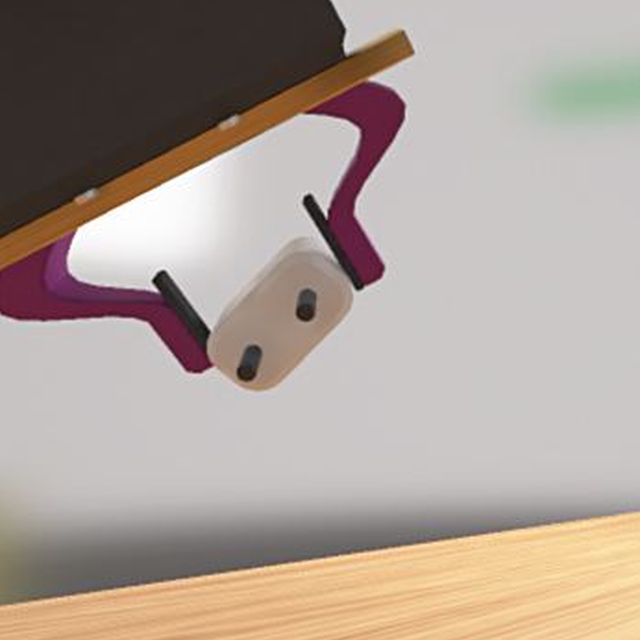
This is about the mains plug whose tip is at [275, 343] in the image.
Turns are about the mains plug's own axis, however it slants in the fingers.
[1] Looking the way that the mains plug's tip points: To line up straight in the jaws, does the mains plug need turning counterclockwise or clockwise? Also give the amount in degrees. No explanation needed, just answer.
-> Counterclockwise, 17 deg

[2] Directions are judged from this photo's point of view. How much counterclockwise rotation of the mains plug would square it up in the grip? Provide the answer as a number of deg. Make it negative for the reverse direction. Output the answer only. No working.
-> -17

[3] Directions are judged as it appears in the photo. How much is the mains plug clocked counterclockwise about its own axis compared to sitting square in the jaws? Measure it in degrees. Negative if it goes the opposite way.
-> 17

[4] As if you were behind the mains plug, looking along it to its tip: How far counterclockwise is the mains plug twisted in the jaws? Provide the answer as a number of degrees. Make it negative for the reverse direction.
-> -17
